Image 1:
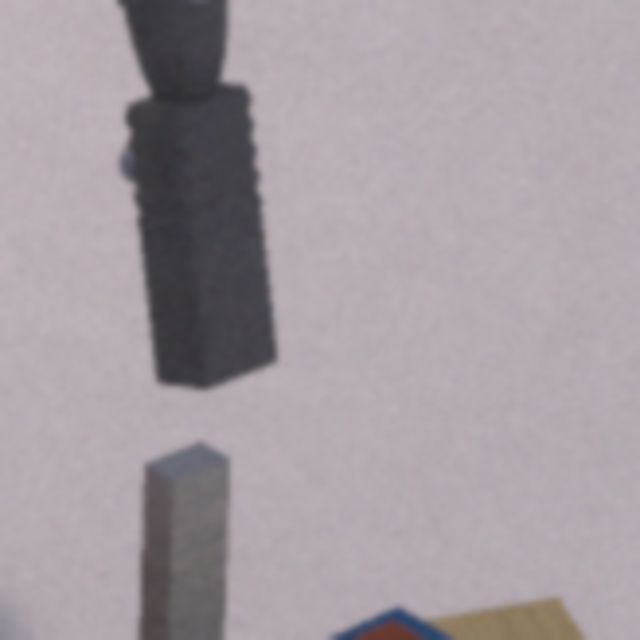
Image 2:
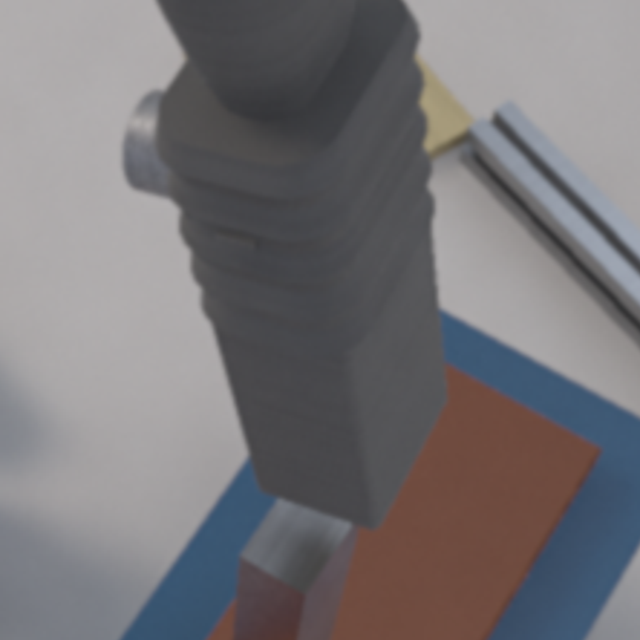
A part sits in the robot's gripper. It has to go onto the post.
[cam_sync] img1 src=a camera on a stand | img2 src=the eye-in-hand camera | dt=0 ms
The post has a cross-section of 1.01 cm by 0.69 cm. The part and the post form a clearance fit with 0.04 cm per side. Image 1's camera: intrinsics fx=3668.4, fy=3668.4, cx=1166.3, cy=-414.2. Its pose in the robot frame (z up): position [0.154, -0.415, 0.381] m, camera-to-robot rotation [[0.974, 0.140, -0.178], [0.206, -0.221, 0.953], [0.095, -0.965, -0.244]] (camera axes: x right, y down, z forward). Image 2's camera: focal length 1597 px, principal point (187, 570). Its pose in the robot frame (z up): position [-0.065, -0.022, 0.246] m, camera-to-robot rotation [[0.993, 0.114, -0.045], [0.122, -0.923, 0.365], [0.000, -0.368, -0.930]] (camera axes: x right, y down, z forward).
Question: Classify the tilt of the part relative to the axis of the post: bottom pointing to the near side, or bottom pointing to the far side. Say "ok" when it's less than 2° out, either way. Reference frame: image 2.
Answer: near side

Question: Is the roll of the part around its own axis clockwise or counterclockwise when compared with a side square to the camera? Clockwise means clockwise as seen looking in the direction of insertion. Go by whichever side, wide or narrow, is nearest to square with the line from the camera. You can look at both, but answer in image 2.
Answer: clockwise

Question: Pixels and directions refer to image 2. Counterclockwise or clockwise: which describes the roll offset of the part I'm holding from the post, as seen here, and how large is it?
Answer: Counterclockwise, 5°.

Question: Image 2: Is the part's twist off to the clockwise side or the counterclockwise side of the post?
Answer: counterclockwise

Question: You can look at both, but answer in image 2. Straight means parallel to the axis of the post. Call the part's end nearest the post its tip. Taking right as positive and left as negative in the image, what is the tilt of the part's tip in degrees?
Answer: 13°
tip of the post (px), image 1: (187, 461)
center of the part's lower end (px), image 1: (217, 373)
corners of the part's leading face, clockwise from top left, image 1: (153, 384), (227, 355), (281, 362), (207, 391)
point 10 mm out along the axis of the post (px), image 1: (189, 398)
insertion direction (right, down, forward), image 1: [-0.09, 0.97, 0.24]
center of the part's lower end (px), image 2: (353, 443)
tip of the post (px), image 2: (302, 530)
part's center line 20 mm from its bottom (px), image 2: (324, 286)
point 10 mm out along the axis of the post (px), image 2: (310, 483)
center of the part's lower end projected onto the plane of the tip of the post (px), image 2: (339, 509)
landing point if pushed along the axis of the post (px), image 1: (214, 457)

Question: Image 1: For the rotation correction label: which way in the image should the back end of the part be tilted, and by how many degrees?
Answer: Right, 8°

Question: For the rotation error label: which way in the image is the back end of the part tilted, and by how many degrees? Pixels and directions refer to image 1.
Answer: Left, 8°
